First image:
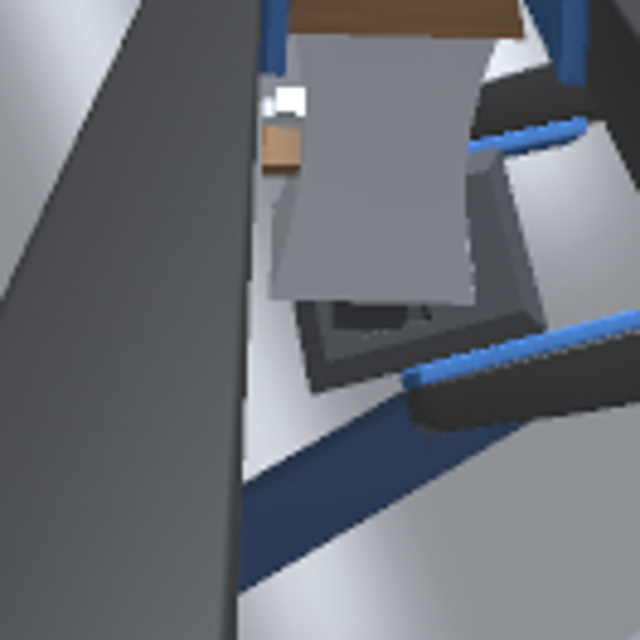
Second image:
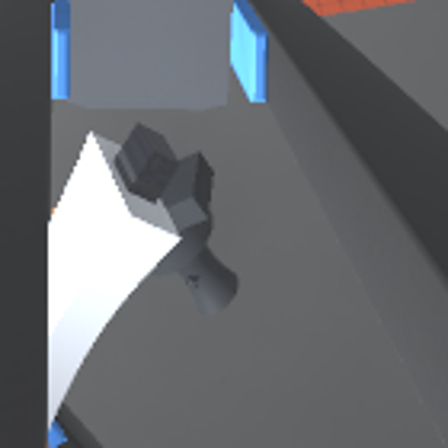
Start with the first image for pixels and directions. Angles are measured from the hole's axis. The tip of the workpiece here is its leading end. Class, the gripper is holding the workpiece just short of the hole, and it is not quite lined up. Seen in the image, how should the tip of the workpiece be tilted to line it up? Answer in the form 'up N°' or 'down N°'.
up 33°
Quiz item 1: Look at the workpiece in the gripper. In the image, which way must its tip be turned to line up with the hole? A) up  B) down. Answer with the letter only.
A
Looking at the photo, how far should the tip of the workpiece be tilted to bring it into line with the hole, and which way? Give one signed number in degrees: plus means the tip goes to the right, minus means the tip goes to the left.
3°
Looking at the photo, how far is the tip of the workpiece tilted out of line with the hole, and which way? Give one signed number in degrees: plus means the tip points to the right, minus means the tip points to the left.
-3°
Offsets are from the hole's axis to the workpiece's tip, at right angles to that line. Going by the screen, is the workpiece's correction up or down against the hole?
The correction is up on the screen.
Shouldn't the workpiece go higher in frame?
Yes
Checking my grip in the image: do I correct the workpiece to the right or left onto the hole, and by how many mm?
Right, 3 mm
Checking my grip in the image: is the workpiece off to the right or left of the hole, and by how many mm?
Left, 3 mm
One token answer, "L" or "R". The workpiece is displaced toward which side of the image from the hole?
L
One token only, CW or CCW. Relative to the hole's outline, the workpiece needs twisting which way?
CCW
